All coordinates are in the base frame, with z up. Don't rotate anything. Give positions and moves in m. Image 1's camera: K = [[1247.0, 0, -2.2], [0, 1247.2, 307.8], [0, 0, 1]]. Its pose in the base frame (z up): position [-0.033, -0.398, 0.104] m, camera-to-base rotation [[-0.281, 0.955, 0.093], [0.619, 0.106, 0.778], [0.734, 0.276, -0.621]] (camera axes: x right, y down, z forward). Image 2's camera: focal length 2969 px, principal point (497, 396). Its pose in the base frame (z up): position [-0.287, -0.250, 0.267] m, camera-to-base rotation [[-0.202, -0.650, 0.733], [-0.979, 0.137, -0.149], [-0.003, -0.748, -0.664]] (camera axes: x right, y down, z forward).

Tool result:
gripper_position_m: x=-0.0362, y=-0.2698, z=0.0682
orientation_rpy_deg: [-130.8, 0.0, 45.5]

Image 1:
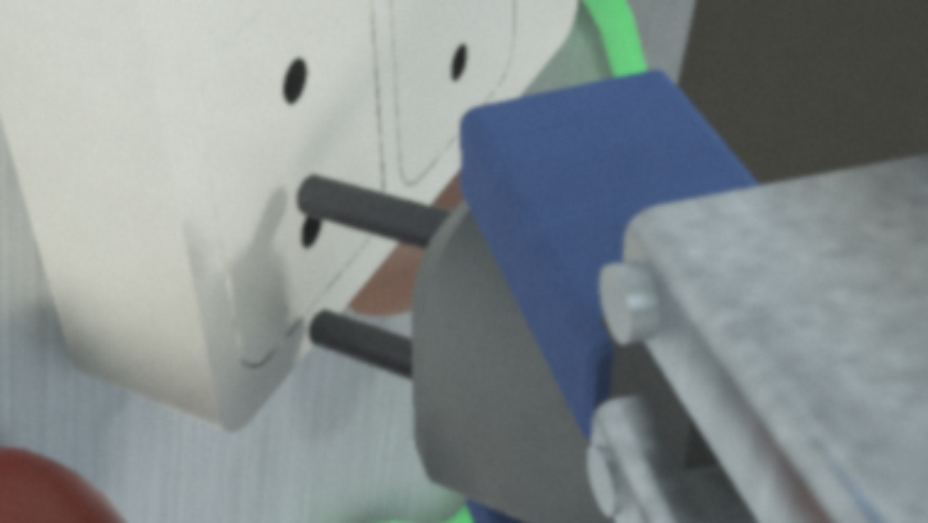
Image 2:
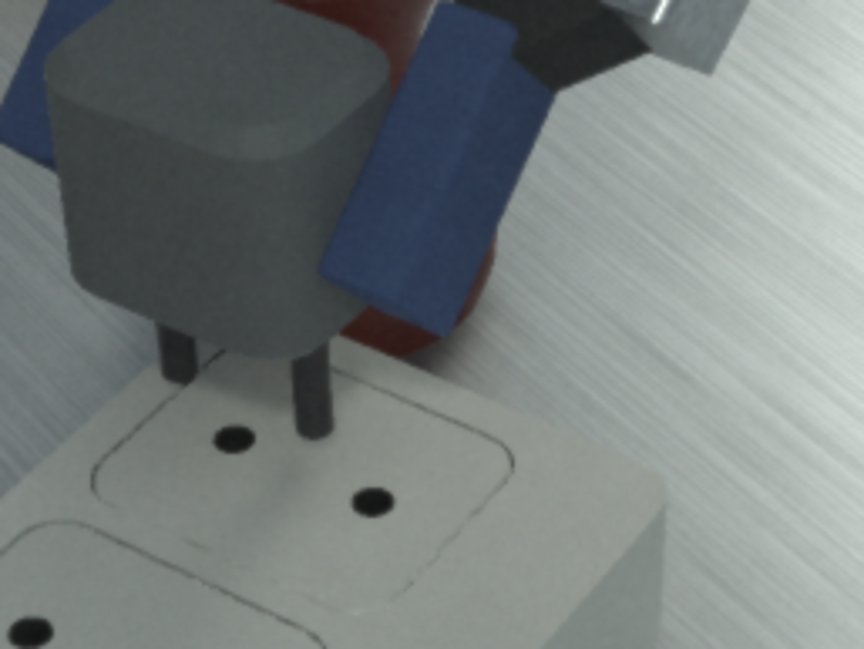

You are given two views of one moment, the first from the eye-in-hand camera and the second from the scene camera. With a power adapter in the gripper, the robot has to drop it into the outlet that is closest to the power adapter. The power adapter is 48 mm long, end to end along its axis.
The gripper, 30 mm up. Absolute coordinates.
x=-0.0362, y=-0.2698, z=0.0982
